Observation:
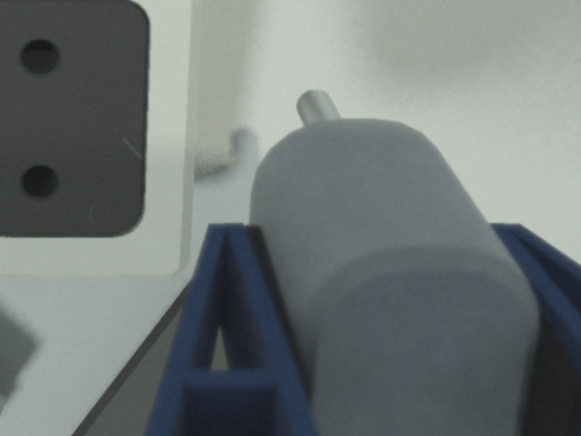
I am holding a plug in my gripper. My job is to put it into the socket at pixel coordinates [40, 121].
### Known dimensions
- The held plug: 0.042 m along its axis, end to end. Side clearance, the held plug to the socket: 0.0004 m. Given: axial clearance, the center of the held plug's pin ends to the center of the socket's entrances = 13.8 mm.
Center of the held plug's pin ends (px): (307, 171)
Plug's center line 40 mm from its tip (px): (406, 394)
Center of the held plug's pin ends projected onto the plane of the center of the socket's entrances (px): (285, 120)
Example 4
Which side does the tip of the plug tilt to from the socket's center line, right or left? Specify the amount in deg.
0°
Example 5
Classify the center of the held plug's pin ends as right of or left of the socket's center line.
Right
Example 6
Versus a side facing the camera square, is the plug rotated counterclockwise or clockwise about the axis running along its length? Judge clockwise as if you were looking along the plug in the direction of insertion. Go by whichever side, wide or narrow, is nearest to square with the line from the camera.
Clockwise
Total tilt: 1°
